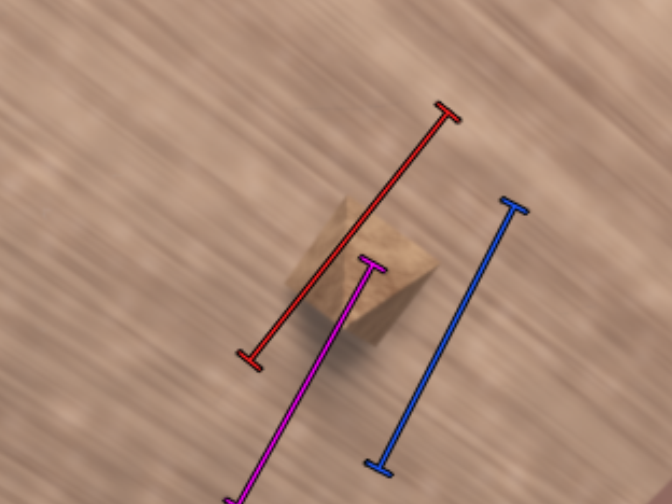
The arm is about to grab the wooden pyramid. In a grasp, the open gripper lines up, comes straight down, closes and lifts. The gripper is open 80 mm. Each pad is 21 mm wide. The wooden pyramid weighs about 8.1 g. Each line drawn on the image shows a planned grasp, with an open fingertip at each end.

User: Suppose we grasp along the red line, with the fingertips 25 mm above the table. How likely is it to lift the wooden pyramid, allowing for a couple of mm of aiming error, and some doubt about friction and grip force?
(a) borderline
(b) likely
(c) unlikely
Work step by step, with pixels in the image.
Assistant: Open fingertips: [249, 360] and [448, 112]
Way in: clear.
The fingers overlap it by 15 mm from their tips.
Width at the pads: 11 mm
Once gripped, the pads press on it about 20° from head-on.
Weight: about 8.1 g
Center of mass: [357, 285], 3 mm horizontally from the middle of where it's gripped
The pads can hold that.
Answer: b
